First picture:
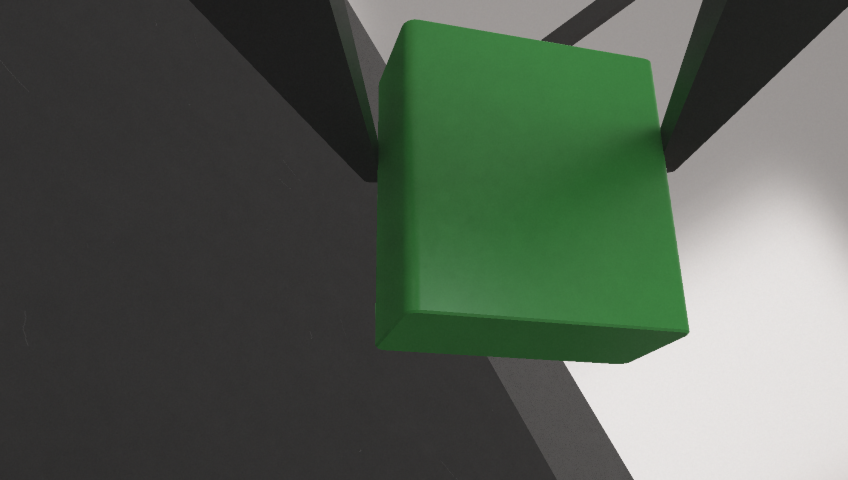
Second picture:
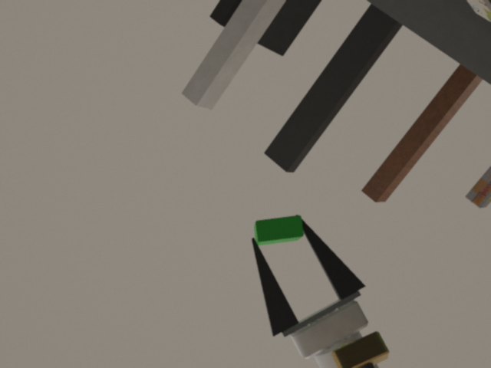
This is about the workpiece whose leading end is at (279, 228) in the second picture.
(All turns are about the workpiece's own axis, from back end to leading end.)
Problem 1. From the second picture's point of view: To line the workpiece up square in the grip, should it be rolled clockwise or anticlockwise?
Anticlockwise
